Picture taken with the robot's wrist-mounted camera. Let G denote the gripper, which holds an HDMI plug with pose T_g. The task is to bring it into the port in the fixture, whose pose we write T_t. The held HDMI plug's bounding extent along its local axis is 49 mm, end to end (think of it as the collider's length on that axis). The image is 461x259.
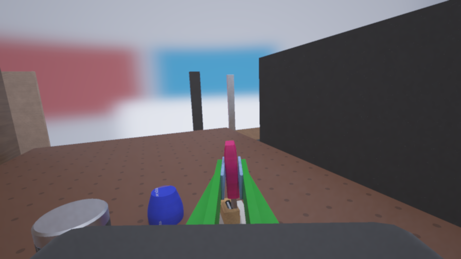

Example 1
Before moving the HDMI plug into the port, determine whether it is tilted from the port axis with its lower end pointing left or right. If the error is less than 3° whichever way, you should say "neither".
neither

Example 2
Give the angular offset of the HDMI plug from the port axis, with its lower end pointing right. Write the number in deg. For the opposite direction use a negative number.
+2

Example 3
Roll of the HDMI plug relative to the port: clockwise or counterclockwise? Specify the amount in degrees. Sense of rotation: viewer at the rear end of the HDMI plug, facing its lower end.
Clockwise, 14°

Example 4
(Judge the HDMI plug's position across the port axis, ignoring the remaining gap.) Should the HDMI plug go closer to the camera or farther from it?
Farther

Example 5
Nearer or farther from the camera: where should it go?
farther
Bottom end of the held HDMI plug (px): (234,203)
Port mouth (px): (228,204)
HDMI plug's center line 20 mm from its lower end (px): (232,179)
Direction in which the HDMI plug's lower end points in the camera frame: [0.07, 0.98, 0.20]
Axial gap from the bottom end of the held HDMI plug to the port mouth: 9 mm
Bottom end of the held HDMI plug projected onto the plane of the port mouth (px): (234,213)
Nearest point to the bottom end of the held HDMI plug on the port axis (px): (228,194)
